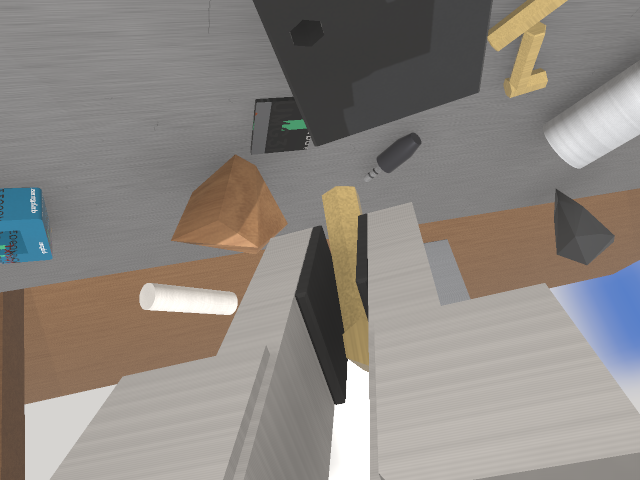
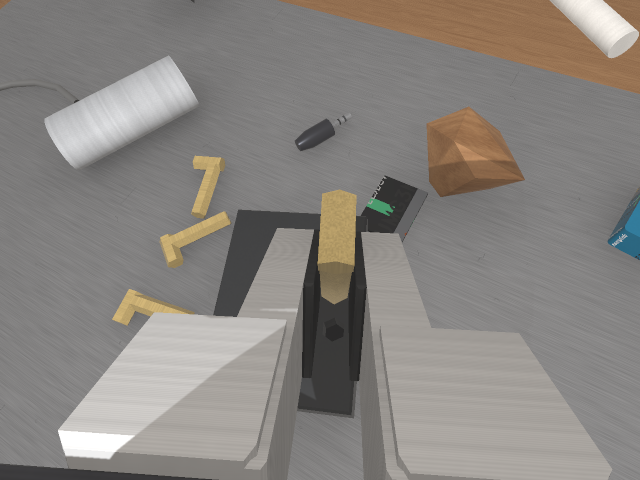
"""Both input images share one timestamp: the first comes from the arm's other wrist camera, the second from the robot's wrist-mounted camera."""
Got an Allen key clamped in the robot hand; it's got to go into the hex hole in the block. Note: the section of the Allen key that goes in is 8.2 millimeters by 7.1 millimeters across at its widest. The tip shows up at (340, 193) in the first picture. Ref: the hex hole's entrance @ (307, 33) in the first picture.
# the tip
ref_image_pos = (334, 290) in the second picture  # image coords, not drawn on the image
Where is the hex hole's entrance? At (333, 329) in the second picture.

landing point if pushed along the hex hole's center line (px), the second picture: (343, 327)
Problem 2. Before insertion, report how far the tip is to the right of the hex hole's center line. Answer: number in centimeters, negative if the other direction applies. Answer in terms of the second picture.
0.38
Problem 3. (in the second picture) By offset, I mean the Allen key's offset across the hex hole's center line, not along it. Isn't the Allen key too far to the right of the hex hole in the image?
Yes
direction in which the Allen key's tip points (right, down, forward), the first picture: [-0.15, -0.89, 0.44]
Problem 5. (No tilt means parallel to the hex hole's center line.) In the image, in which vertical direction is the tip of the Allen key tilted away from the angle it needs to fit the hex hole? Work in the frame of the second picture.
Up
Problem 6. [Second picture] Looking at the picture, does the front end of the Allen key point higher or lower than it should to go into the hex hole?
higher
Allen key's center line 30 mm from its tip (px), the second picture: (336, 252)
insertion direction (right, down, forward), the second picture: [0.11, 0.43, 0.89]
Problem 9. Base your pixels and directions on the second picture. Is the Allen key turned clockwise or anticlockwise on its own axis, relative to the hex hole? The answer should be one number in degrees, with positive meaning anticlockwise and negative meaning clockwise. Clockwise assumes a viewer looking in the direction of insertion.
3.2
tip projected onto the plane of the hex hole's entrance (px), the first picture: (293, 41)
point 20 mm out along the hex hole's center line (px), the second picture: (328, 315)
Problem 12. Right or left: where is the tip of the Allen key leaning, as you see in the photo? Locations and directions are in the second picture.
left
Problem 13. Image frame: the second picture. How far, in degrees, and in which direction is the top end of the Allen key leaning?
5.0° to the right
